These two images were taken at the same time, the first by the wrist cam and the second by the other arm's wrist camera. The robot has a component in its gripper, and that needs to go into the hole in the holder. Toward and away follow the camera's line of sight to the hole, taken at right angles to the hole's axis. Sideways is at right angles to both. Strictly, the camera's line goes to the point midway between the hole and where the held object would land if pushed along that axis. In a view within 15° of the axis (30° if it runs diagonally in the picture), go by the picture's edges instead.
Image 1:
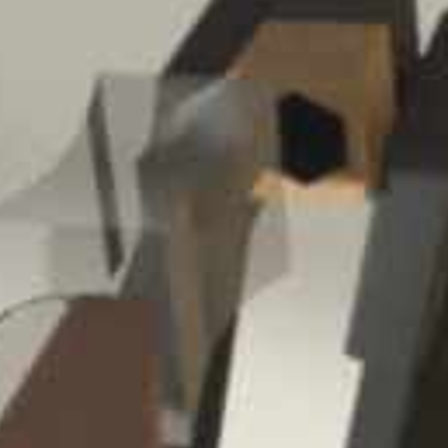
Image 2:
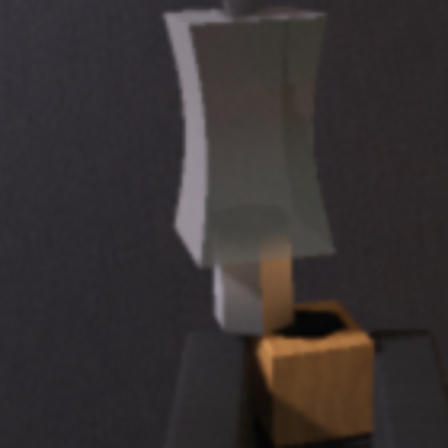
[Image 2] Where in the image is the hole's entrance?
[306, 324]
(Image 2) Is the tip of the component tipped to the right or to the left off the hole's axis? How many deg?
0°
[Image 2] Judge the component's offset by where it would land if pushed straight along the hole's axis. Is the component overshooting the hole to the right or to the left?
left
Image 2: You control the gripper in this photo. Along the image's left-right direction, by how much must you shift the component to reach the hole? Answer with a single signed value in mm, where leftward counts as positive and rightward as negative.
-6.1 mm
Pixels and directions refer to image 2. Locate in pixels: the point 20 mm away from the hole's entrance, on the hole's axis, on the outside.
[302, 158]
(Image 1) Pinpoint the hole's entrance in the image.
[300, 139]
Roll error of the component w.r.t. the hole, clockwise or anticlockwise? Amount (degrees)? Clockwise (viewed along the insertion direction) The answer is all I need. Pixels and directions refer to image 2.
Clockwise, 1°
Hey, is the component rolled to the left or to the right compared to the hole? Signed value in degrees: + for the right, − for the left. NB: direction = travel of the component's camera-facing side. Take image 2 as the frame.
-1
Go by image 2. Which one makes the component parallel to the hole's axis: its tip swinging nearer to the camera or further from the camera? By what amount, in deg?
Further, 3°
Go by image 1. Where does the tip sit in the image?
[234, 123]
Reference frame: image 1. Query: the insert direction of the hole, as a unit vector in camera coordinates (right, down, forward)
[0.15, -0.46, 0.87]
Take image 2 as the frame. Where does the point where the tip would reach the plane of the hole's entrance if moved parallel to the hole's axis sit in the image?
[254, 325]
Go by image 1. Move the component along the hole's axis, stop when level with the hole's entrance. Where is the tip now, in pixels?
[235, 121]
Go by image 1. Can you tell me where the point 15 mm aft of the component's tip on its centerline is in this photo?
[177, 199]
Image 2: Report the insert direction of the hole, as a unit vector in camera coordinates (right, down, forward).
[0.03, 0.99, 0.17]
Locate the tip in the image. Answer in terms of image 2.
[254, 322]
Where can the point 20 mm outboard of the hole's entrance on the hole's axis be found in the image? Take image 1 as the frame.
[230, 257]
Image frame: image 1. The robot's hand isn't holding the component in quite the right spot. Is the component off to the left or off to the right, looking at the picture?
It's off to the left.
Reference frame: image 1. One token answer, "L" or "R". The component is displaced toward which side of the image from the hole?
L
